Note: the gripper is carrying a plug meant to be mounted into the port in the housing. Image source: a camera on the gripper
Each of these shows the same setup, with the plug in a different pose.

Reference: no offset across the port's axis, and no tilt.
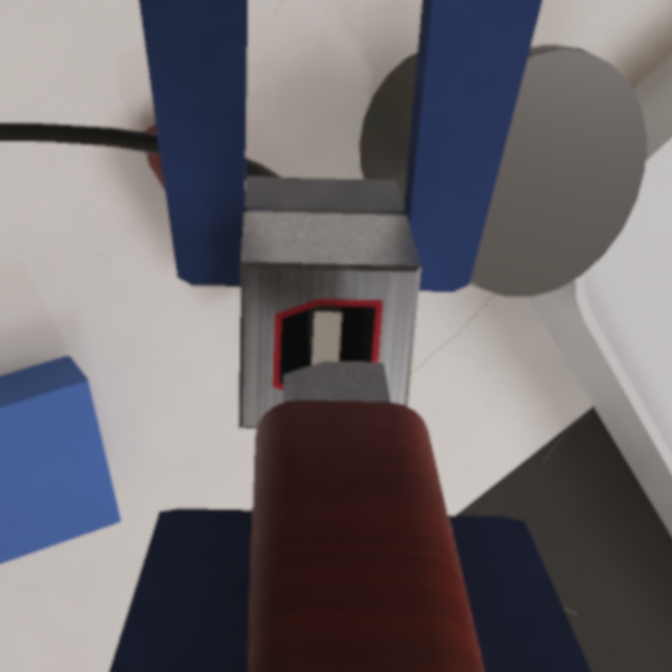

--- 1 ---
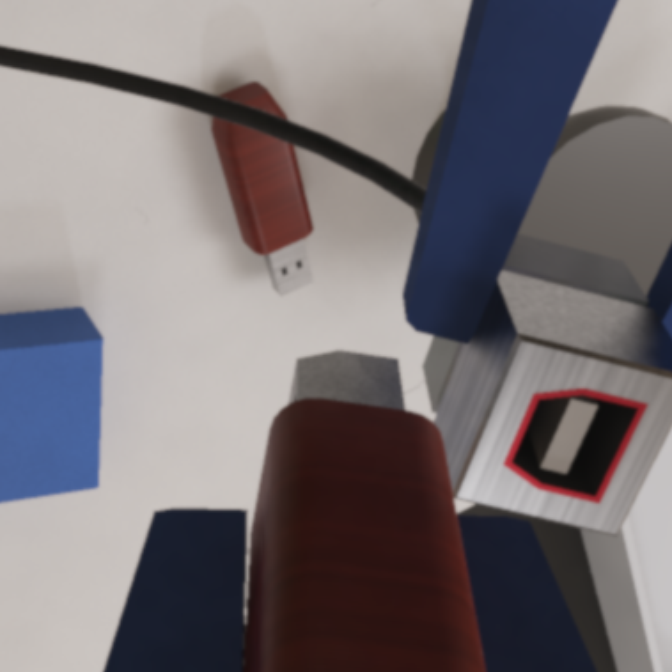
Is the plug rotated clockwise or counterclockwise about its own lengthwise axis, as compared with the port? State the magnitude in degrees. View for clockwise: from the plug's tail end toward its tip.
counterclockwise, 6 degrees

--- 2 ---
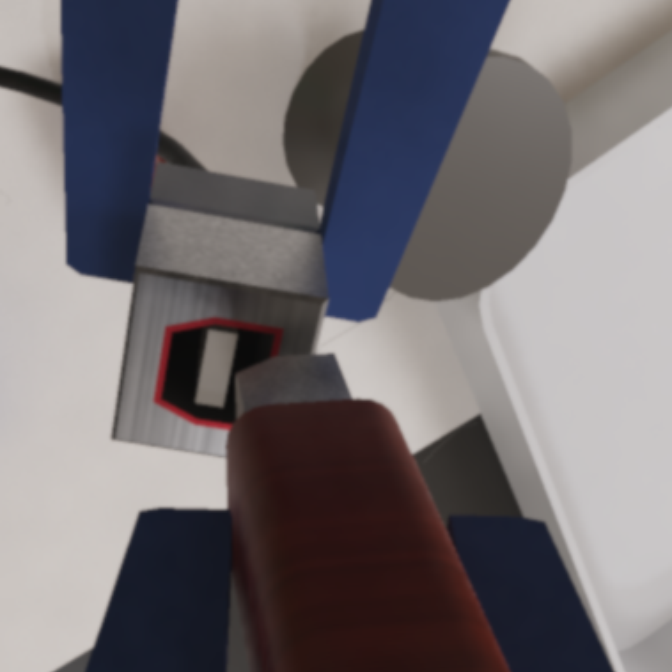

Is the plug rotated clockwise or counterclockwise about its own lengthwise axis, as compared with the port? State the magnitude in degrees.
counterclockwise, 11 degrees

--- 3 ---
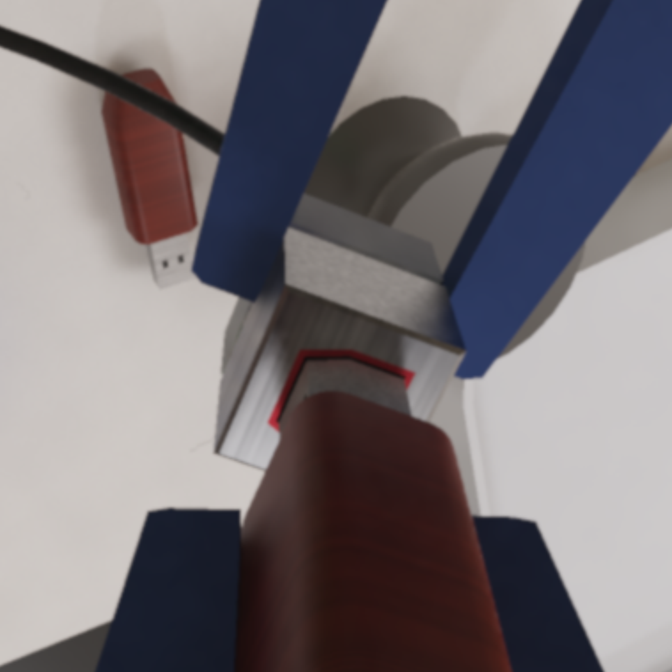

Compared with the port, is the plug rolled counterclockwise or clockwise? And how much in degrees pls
0 degrees
